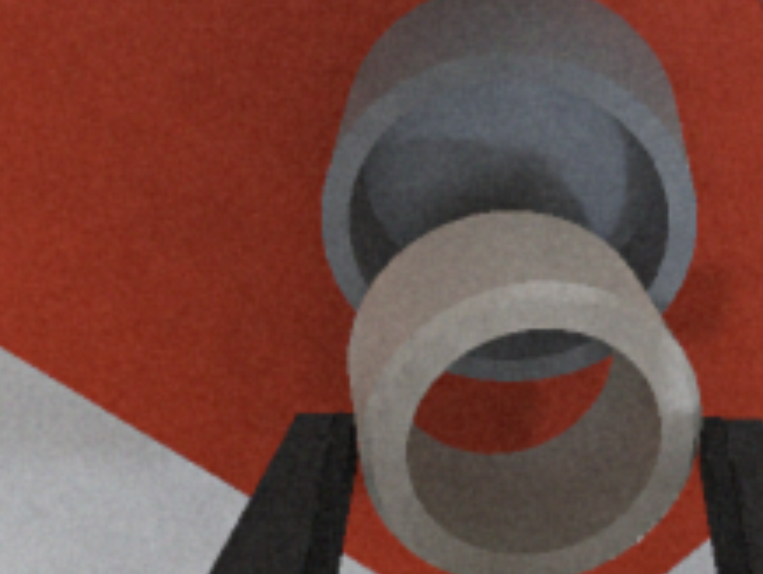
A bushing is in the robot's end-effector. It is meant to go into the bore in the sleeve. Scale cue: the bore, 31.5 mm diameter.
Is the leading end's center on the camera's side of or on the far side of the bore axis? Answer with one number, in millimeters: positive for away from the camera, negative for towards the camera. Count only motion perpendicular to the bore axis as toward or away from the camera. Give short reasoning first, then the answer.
Leading end at (502, 354), bore at (507, 229)
Gap along the axis ≈ 7.4 mm
Pushed straight in, it lands at (503, 313)
Its miss has a component of 83.9 px away from the camera
Scale that way ≈ 8.52 px/mm
Offset = 83.9 / 8.52 = 9.8 mm
Final answer: +9.8
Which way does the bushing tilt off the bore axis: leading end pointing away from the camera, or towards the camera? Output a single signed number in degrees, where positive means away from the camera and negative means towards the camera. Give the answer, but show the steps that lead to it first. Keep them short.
Leading end at (502, 354)
10 mm back along its center line: (520, 404)
If it were straight, that would be at (500, 418)
The difference has a component of 12.8 px towards the camera
At about 8.81 px/mm, that's 12.8 / 8.81 = 1.5 mm
Its tail end leans asin(1.5 / 10) = 9° that way, so its leading end points away from the camera
Final answer: +9
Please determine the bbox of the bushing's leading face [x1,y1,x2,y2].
[348, 211, 651, 486]
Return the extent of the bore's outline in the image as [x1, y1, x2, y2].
[348, 81, 668, 360]
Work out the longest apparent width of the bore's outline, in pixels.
320 px
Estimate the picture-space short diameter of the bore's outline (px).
277 px
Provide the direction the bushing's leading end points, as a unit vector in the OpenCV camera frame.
[-0.13, -0.38, 0.92]
